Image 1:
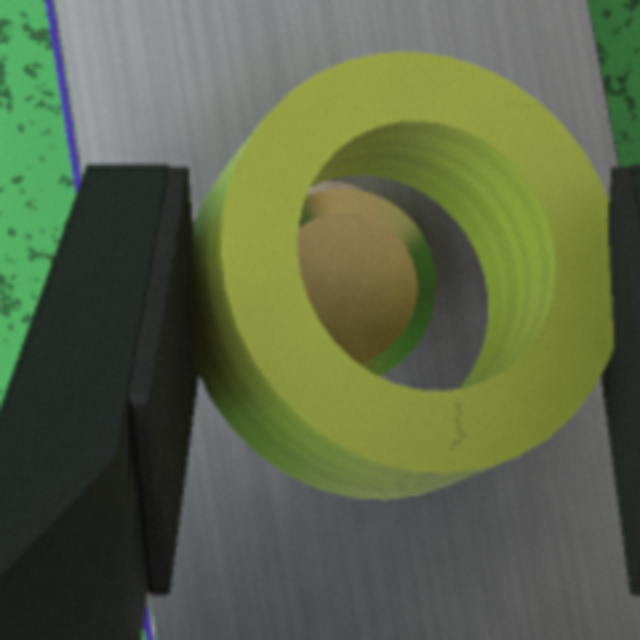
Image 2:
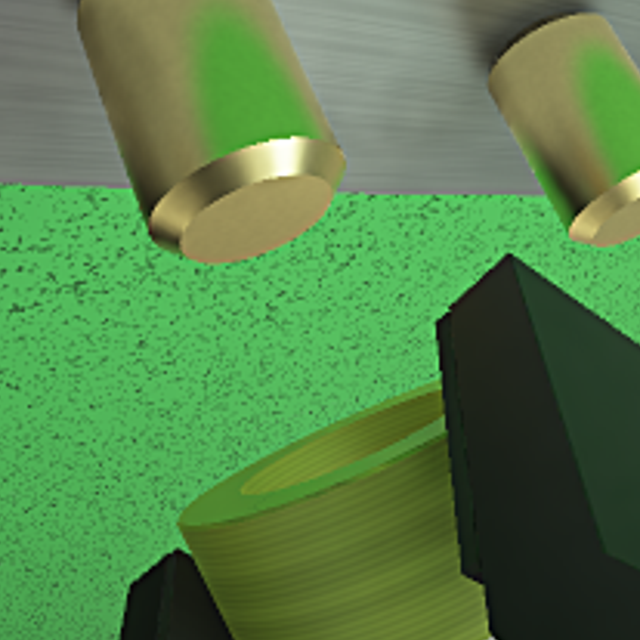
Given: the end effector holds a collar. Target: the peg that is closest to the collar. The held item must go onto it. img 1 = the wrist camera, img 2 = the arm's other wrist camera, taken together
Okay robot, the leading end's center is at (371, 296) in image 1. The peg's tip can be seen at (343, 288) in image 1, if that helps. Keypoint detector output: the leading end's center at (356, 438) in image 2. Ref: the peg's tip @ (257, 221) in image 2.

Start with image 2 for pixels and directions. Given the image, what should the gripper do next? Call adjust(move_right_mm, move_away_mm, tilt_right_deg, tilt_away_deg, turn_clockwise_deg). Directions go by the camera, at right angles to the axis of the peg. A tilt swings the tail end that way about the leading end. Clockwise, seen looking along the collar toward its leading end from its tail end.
adjust(-0.3, -1.3, -1, -22, 0)
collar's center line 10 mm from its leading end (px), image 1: (412, 264)
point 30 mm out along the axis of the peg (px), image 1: (379, 329)
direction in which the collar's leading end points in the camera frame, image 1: [-0.31, 0.42, 0.85]
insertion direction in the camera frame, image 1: [-0.12, 0.12, 0.99]
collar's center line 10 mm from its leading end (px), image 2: (412, 554)
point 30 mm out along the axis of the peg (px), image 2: (411, 566)
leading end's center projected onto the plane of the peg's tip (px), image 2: (263, 226)
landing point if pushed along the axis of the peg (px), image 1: (349, 274)
